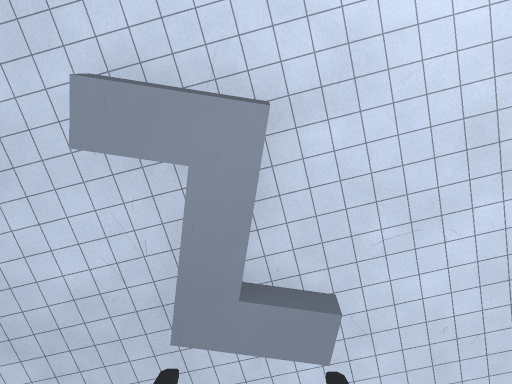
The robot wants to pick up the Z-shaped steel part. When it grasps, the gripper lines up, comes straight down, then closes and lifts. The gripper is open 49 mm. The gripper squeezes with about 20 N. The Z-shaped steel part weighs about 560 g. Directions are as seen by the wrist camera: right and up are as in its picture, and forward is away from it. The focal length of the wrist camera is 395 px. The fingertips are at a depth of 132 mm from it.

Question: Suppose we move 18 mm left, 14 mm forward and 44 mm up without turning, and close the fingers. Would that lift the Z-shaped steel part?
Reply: No.

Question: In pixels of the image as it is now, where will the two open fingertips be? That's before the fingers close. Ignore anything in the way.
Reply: [138, 235] and [271, 238]
